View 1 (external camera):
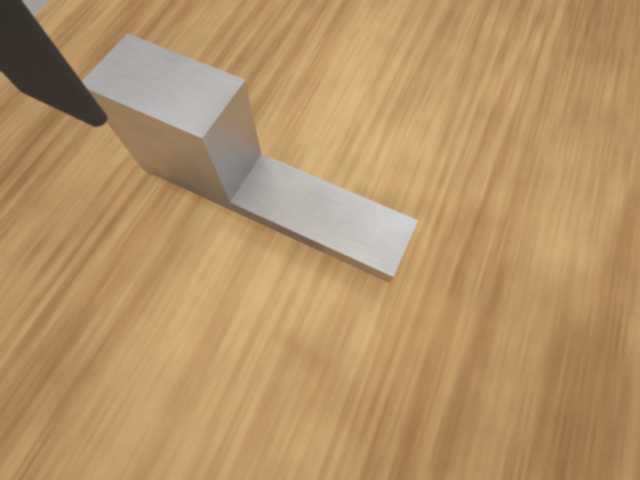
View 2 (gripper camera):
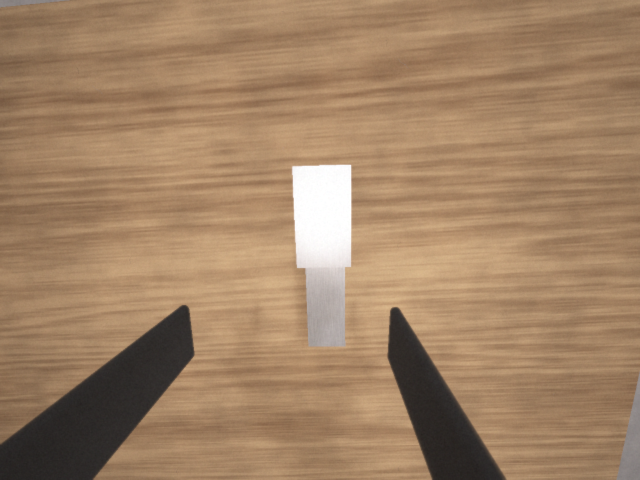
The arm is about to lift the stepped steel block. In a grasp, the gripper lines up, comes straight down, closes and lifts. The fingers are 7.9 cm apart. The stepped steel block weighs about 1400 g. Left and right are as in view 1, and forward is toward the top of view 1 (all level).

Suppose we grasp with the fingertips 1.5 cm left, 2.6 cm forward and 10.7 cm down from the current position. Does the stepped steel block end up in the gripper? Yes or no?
Yes
